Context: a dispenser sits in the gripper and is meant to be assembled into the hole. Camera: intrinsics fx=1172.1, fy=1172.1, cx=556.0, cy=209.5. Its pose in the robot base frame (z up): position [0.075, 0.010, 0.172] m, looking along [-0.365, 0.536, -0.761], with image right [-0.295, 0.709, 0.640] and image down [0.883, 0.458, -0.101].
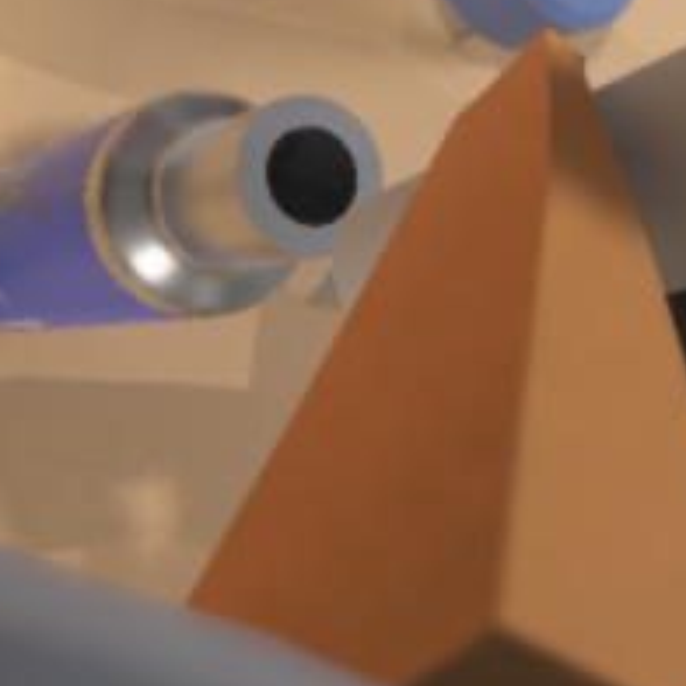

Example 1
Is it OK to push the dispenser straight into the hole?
Not yet. Tilt the dispenser's back end 7° toward the bottom of the picture and 3° further from the camera, pivoting on its tip. Shift the dispenser 12.0 mm toward the top of the picture and 2.9 mm further from the camera. Then push it straight in.
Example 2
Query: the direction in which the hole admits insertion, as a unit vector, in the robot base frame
[0.00, 0.00, -1.00]
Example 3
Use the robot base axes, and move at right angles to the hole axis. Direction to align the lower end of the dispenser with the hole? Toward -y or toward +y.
-y
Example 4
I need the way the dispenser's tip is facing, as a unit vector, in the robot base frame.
[0.06, 0.11, -0.99]
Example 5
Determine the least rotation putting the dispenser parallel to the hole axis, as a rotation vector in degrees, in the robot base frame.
[-6, 4, 0]
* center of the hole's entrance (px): x=312, y=175
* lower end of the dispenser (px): x=314, y=301
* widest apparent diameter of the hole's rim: 102 px
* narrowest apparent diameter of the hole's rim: 90 px
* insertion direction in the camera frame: [-0.64, 0.10, 0.76]
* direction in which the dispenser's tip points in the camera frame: [-0.58, 0.21, 0.79]
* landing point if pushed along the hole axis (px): x=307, y=302
